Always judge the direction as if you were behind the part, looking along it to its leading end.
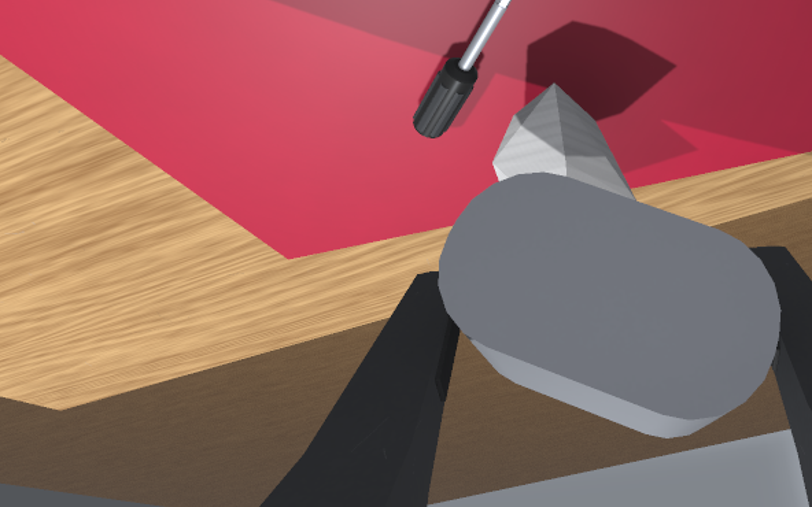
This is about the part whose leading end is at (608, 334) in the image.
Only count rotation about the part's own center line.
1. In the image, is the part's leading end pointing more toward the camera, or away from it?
away

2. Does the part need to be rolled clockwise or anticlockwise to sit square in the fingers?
anticlockwise

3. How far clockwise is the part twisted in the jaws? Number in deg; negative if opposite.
24
